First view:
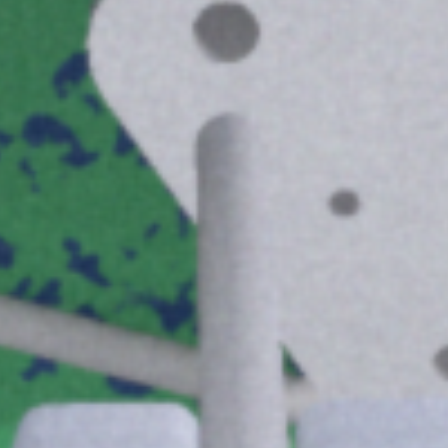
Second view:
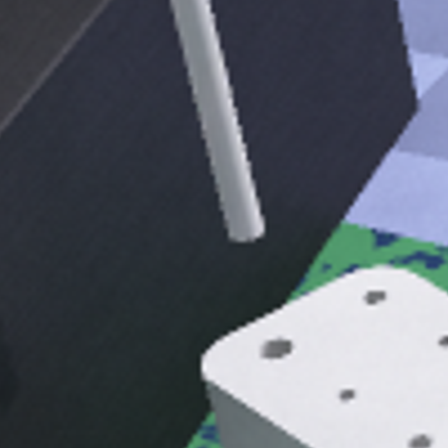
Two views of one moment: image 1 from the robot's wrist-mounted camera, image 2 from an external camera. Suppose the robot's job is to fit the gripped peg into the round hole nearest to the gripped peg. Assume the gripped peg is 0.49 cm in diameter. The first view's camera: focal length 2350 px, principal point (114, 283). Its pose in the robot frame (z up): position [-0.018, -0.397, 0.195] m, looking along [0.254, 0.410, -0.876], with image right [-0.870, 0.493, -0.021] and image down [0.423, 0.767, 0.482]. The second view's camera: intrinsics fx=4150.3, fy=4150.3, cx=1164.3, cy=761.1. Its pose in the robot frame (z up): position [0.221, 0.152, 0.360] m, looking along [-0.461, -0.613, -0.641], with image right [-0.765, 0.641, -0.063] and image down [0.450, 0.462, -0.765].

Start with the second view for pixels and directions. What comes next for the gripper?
It's lined up and straight, so slide it straight in.
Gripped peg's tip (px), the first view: (230, 144)
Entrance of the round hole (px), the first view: (225, 32)
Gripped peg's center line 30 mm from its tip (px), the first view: (240, 364)
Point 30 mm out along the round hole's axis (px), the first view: (234, 206)
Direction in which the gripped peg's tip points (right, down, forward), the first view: [0.02, -0.49, 0.87]
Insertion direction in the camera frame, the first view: [0.02, -0.48, 0.88]
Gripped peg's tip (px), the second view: (246, 231)
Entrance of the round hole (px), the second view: (275, 349)
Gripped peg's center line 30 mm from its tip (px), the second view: (201, 49)
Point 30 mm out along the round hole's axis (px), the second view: (232, 174)
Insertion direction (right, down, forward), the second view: [0.06, 0.76, 0.64]
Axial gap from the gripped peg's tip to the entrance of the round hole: 20 mm
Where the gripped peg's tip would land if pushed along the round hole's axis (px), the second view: (274, 349)
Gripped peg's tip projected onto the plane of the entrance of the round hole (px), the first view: (224, 32)
